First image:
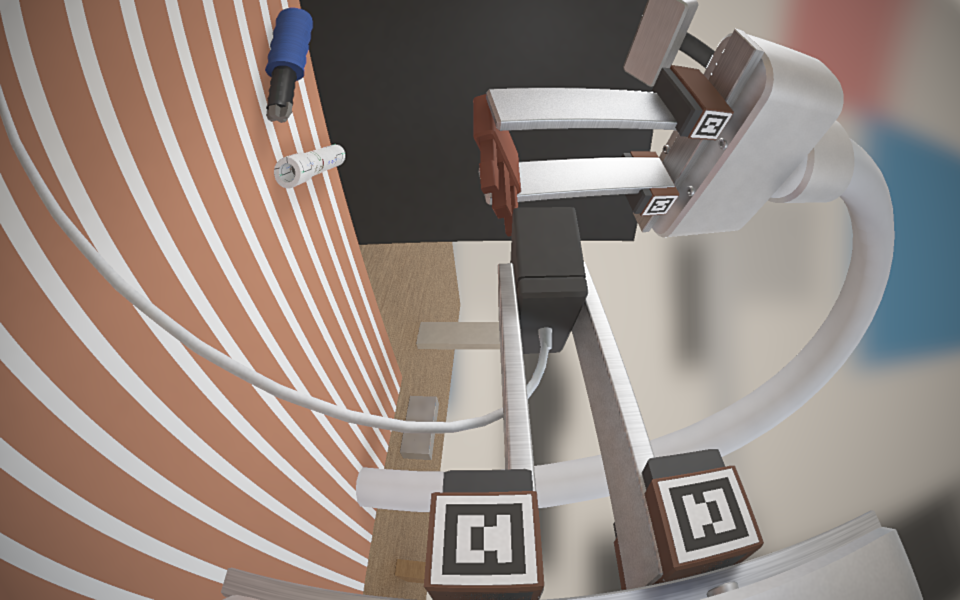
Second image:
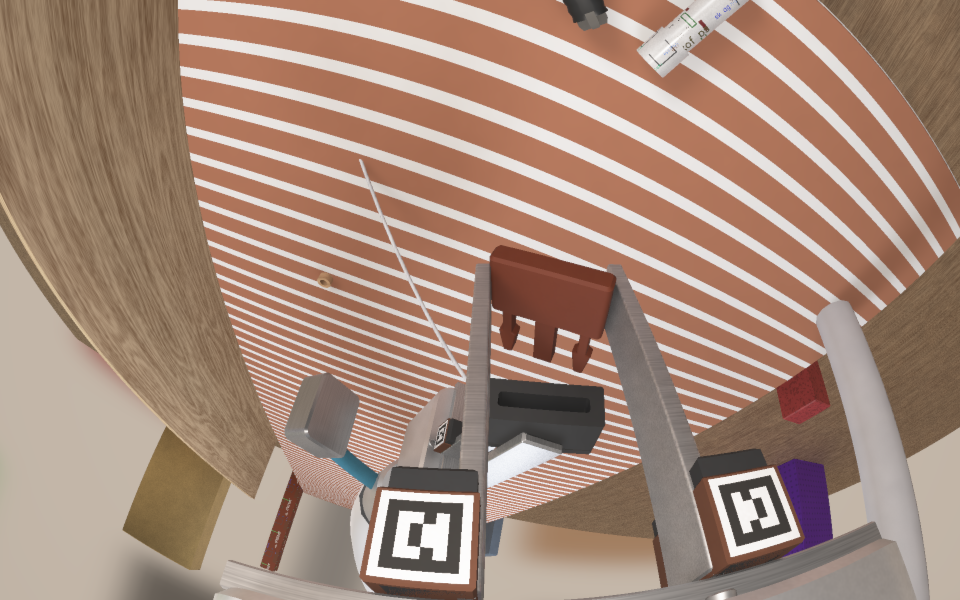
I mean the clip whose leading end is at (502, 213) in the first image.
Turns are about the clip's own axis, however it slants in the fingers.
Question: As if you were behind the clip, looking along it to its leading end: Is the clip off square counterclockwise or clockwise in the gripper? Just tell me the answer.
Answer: Clockwise
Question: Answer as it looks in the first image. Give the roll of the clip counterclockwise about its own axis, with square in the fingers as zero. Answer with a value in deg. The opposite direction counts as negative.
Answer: 24
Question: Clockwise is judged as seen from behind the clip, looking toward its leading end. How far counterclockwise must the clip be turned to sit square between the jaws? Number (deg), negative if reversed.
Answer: 24
